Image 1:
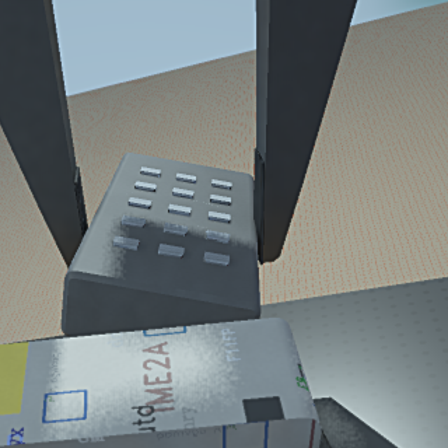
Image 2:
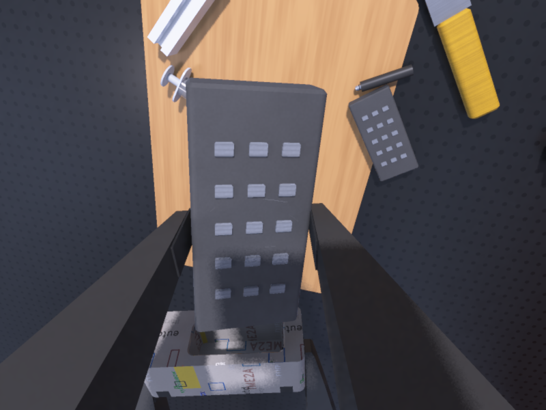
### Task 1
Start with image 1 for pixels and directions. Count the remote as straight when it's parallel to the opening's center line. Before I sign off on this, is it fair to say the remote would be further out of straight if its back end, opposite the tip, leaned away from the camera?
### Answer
Yes
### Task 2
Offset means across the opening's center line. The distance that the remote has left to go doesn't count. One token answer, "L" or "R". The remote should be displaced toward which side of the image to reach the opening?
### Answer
L
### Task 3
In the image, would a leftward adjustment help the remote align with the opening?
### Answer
Yes
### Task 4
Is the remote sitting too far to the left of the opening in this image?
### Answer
No
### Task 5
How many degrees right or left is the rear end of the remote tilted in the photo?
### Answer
8° right.
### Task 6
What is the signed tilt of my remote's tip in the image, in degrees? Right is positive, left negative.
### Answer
-8°
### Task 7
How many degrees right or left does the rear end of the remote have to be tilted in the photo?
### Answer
8° left.
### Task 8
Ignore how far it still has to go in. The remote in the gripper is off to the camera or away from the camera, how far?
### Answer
To the camera, 2 mm.
